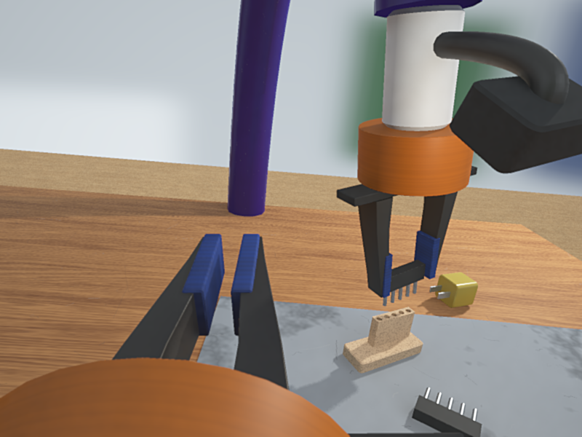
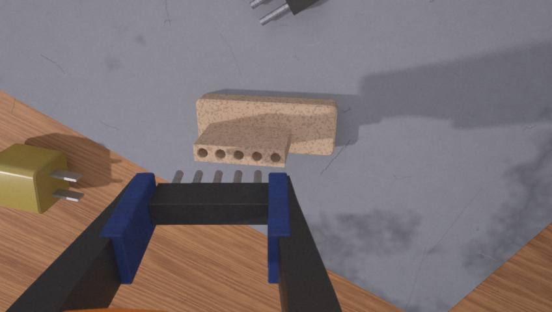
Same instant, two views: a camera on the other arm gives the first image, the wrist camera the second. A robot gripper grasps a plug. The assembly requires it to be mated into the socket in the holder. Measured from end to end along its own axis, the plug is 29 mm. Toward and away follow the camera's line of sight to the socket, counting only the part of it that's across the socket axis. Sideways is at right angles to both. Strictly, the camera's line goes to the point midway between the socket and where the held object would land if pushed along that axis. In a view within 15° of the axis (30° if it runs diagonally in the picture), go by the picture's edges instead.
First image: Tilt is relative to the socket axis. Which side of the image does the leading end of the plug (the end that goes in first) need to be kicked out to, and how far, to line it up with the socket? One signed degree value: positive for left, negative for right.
6°

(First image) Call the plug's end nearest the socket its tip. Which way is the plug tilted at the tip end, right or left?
Right

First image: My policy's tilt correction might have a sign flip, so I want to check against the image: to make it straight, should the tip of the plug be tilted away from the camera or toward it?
The tip should be tilted toward the camera.

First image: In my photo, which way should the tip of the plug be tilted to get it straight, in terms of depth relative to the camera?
Toward the camera

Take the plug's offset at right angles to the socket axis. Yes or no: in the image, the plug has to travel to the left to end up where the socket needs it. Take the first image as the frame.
Yes

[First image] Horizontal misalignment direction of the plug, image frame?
right

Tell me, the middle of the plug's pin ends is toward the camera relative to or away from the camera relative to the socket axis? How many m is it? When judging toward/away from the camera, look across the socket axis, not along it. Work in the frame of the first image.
away, 0.0057 m

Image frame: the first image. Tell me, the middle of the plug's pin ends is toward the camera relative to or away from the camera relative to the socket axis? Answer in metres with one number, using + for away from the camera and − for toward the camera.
0.0057

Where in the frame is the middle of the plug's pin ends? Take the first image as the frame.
(399, 298)

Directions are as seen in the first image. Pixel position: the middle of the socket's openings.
(394, 314)

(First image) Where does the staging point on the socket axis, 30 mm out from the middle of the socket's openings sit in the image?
(401, 282)

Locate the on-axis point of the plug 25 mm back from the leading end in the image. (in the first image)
(402, 273)

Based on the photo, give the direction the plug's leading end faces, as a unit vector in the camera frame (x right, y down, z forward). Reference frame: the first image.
[0.05, 0.91, 0.41]

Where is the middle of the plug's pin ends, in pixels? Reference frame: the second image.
(218, 173)

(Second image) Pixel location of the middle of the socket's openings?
(238, 155)

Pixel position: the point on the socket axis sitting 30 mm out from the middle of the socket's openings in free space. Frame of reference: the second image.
(219, 191)

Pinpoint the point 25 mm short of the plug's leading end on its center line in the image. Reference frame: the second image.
(210, 208)

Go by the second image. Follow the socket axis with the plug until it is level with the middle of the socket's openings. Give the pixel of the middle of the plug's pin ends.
(226, 160)

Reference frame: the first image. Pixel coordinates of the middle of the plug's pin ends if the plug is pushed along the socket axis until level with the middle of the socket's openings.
(396, 311)

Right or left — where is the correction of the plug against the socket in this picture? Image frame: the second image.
Right
